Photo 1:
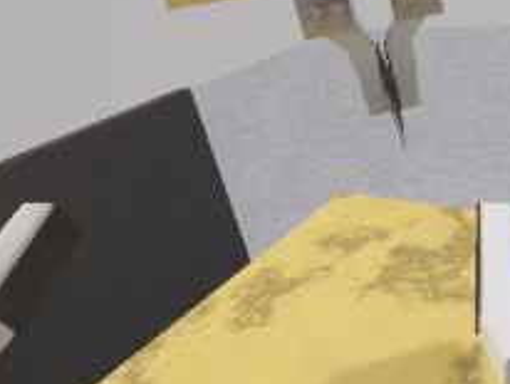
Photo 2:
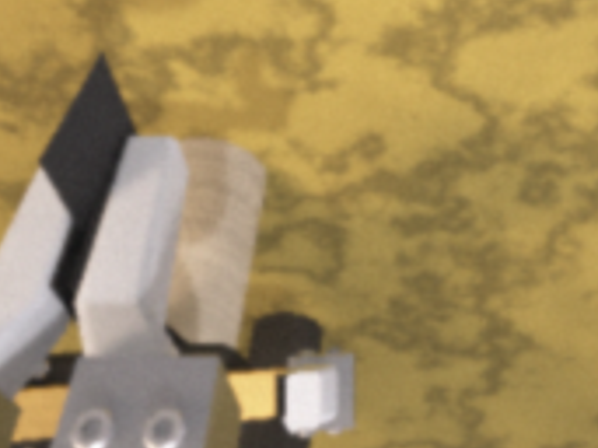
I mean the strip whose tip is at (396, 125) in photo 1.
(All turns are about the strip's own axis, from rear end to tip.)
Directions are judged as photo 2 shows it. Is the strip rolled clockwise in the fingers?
yes
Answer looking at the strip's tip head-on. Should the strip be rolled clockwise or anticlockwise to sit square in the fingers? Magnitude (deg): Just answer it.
clockwise, 8°
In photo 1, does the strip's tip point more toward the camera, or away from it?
toward
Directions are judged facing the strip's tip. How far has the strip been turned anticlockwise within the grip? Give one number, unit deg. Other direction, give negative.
8
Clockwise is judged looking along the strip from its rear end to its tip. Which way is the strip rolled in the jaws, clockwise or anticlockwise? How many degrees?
clockwise, 8°
